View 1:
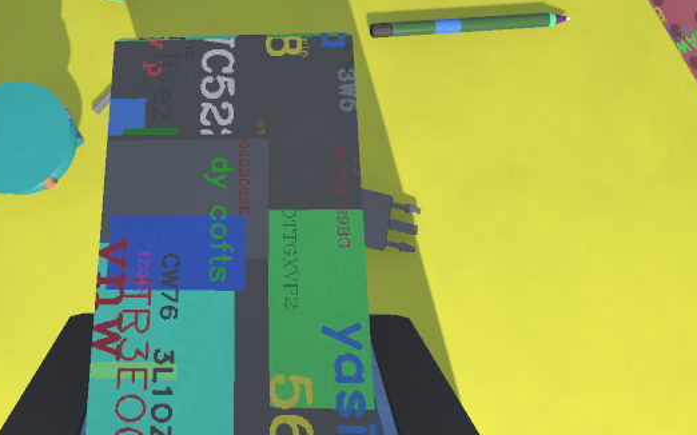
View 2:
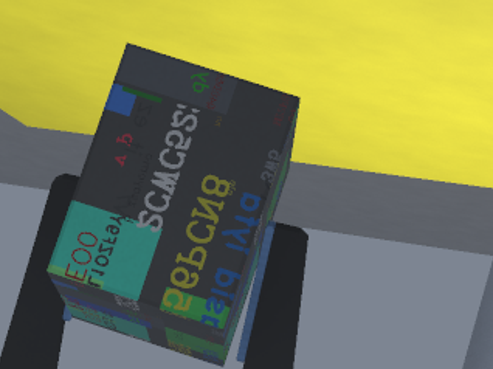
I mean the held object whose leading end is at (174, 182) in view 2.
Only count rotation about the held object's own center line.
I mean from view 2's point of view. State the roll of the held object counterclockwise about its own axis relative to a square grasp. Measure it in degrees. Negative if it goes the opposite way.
-5

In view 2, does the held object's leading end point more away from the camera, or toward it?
toward

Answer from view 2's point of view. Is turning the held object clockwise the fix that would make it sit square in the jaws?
no

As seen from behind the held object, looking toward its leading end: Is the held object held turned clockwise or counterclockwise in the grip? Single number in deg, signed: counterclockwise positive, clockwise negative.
5

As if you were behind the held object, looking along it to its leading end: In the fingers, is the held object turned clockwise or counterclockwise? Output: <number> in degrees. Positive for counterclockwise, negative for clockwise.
5
